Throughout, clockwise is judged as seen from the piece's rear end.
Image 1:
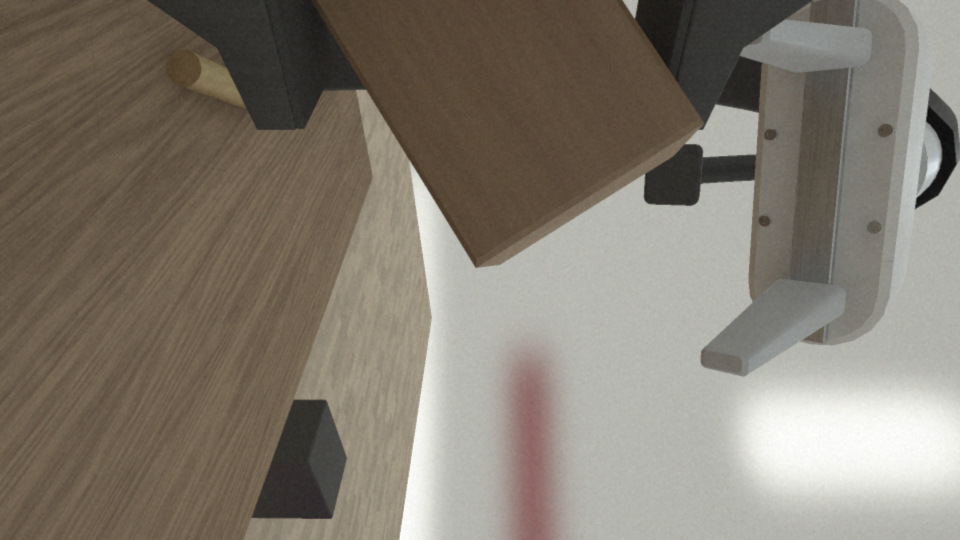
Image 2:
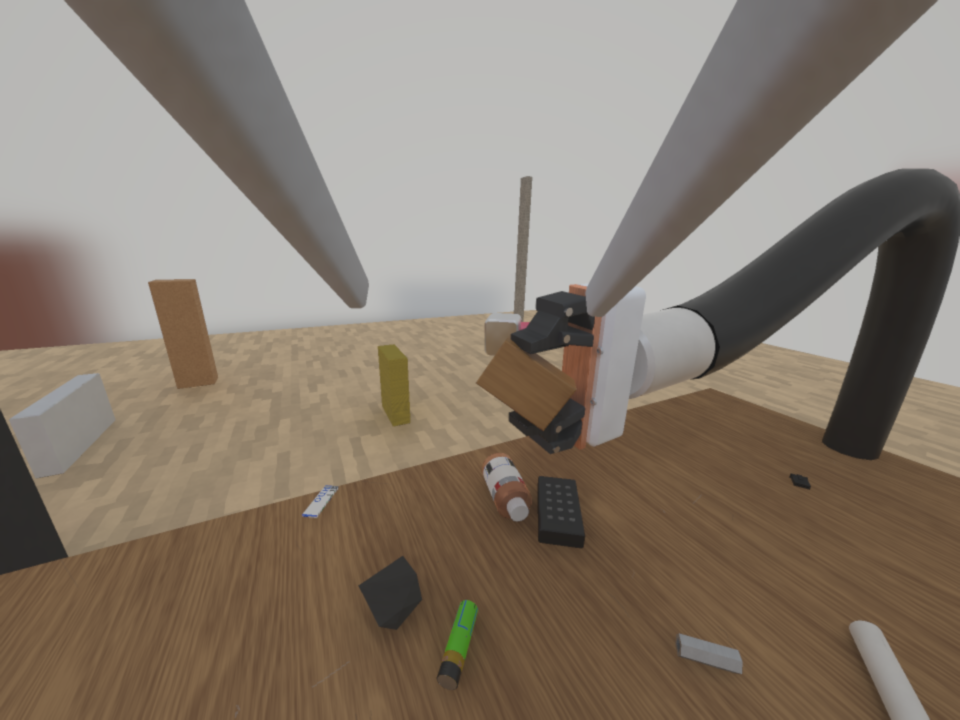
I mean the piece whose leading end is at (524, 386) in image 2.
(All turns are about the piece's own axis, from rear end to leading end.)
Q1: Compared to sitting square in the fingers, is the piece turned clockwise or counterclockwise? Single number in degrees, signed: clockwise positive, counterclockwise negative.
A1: -32
